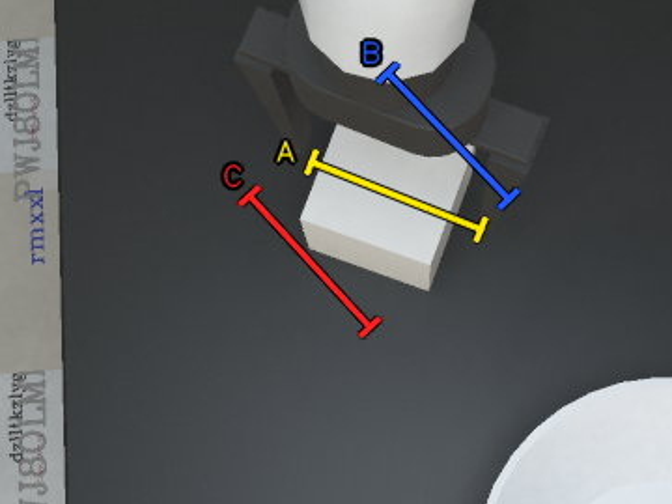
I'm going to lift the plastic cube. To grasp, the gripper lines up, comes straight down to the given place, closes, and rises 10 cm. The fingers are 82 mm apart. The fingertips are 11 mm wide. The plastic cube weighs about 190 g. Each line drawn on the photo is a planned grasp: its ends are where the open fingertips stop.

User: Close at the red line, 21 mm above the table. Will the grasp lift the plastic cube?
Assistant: No
